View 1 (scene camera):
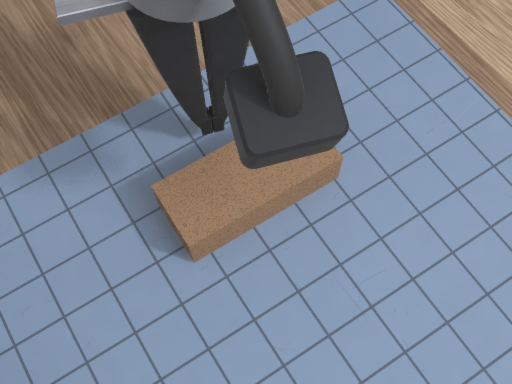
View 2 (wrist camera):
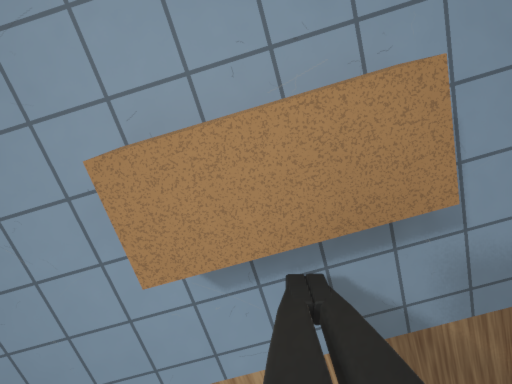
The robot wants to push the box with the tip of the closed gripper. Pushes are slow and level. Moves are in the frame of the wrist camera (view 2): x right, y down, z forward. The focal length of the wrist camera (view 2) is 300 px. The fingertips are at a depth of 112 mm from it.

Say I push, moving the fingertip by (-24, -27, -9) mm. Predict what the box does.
It slides, and turns clockwise by about 20° (seen from above).
